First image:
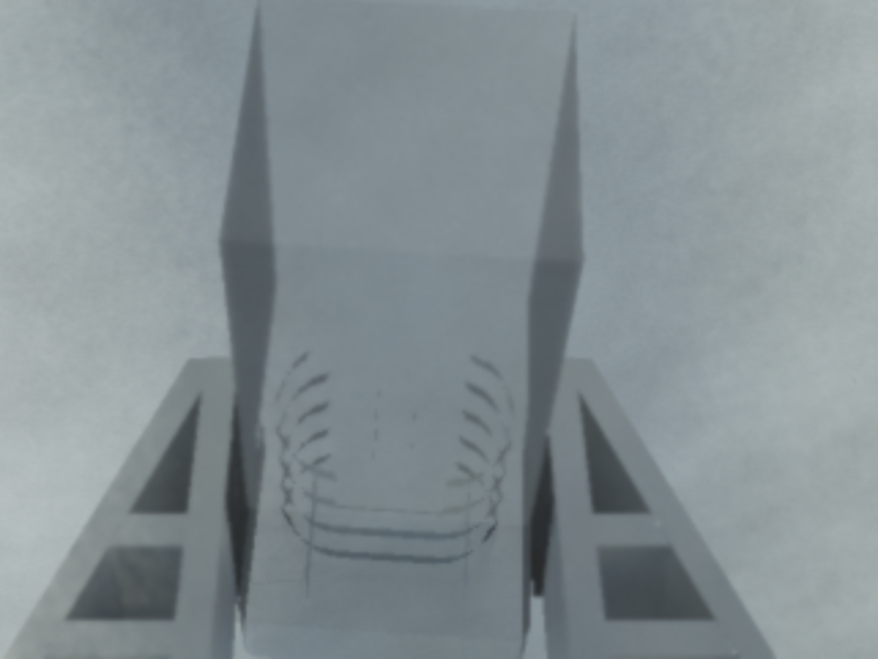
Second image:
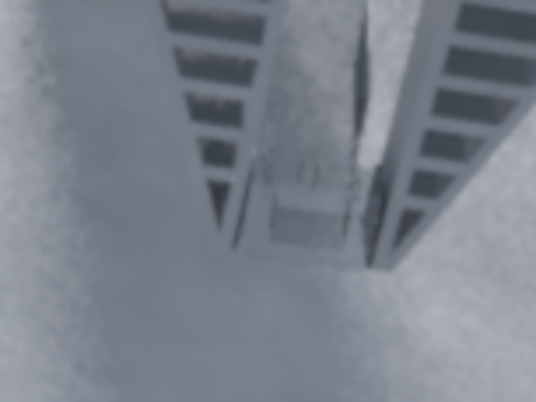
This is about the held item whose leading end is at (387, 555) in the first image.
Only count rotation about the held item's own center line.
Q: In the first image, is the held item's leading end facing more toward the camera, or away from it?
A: Away
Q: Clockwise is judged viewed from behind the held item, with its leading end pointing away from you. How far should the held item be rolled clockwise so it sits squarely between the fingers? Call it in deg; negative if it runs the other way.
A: -3
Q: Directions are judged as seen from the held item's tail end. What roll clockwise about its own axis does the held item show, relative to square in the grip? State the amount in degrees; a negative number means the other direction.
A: 3
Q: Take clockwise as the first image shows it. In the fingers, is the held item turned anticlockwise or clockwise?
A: Clockwise
